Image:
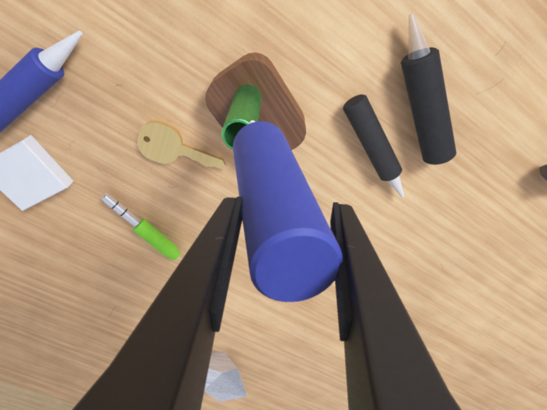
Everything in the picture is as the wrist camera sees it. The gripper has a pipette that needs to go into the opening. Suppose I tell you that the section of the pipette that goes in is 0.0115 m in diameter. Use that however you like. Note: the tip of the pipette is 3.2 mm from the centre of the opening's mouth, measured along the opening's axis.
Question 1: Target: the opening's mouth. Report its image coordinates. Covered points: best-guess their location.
[238, 135]
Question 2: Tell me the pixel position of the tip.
[252, 123]
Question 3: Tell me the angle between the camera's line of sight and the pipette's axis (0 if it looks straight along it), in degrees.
19
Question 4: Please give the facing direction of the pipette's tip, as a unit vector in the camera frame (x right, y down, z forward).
[-0.14, -0.50, 0.85]
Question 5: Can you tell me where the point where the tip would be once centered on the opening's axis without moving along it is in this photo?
[237, 138]
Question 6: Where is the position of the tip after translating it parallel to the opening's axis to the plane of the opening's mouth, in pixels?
[252, 120]
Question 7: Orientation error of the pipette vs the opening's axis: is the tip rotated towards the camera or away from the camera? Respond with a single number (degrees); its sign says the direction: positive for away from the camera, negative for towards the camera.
5
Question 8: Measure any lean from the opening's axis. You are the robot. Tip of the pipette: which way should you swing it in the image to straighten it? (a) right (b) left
a
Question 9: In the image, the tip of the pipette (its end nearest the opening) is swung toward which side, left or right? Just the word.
left
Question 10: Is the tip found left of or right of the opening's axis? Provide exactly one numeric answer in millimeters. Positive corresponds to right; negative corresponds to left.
4
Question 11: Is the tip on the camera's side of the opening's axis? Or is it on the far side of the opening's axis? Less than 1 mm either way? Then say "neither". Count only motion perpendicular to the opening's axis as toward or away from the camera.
camera's side
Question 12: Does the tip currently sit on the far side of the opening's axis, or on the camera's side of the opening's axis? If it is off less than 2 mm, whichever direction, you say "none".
camera's side
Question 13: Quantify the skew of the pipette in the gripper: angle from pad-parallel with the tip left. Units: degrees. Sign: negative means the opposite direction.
12
